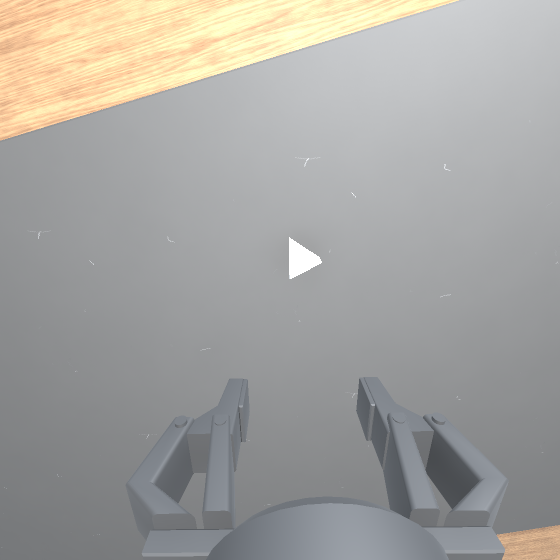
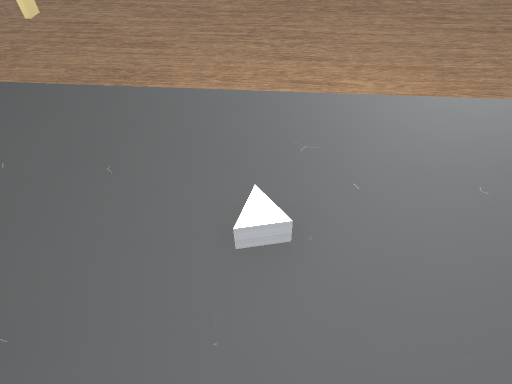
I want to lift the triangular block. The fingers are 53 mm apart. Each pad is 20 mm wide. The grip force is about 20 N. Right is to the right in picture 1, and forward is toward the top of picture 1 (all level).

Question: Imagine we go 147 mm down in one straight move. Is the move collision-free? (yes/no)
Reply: yes
